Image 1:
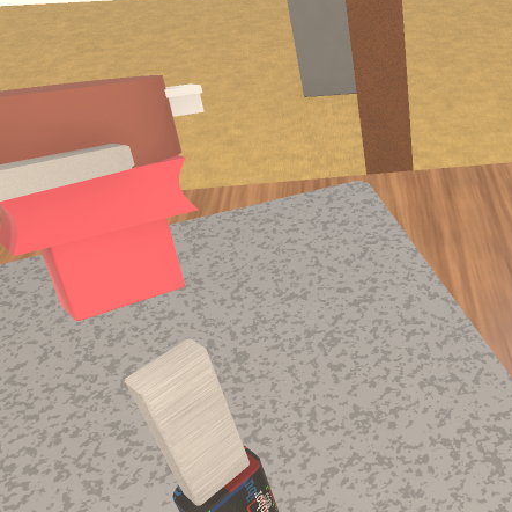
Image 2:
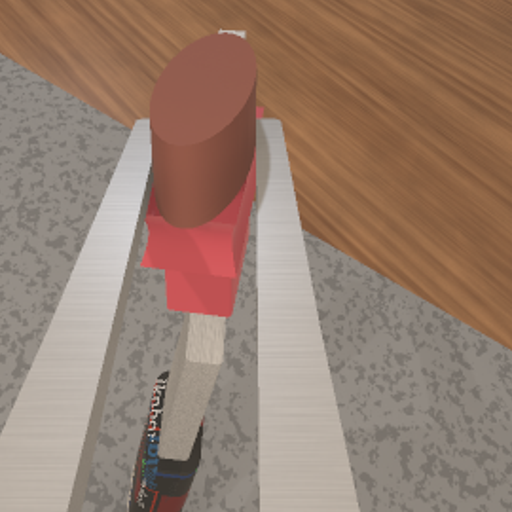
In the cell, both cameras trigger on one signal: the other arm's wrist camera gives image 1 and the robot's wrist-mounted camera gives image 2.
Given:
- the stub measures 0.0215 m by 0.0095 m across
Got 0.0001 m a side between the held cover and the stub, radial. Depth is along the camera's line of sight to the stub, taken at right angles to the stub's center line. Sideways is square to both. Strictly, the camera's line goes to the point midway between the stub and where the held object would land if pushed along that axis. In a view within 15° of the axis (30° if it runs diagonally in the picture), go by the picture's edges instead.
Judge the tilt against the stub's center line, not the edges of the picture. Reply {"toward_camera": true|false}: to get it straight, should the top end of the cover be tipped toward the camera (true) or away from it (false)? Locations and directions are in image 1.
{"toward_camera": true}
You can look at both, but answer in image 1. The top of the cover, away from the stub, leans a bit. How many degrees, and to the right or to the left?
6° to the right
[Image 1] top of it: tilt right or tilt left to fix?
left
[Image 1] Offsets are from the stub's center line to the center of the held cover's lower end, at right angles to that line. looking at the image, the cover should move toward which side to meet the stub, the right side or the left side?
the right side
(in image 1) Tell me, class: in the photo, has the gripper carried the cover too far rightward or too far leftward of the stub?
It has carried it too far leftward.
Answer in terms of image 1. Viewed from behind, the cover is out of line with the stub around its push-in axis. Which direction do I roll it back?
Counterclockwise
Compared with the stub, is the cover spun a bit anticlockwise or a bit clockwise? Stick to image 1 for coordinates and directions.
clockwise
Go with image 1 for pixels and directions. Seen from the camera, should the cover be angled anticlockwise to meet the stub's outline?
Yes
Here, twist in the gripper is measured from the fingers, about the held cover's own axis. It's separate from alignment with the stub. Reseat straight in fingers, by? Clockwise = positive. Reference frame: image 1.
-9°
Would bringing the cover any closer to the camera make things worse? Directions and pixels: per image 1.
No
